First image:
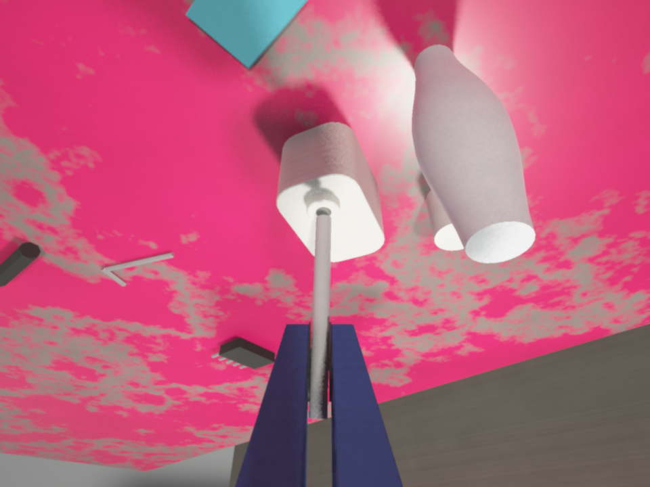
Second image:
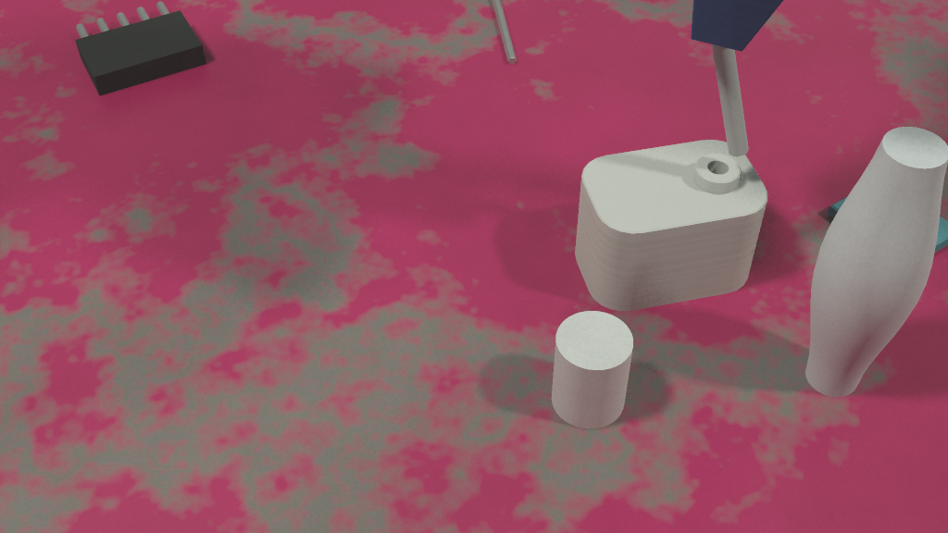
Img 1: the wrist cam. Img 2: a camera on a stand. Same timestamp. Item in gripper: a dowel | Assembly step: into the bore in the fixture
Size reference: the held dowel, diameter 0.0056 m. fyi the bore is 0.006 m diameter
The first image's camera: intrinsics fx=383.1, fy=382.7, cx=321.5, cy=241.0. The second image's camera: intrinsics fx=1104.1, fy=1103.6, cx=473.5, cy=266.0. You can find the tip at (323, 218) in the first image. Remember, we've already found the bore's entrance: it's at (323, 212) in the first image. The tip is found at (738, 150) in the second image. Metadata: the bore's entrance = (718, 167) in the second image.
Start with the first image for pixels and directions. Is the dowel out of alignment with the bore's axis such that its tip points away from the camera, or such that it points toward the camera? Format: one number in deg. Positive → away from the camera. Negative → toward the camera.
-16
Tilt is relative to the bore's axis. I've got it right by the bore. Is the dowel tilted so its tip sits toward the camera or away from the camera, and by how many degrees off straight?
Tip toward the camera, 16°
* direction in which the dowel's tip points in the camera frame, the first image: [0.03, -0.92, 0.40]
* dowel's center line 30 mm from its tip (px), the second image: (725, 62)
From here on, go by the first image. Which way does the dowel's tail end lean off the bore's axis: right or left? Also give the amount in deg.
left, 1°
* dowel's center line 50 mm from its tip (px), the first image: (319, 361)
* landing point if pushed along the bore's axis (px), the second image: (734, 169)
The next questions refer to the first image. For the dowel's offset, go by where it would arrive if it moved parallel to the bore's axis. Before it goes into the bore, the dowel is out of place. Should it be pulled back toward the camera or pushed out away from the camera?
Pushed out
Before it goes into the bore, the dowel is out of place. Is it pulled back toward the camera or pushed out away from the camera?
Pulled back
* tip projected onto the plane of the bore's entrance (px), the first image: (323, 204)
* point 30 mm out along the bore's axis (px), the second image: (735, 82)
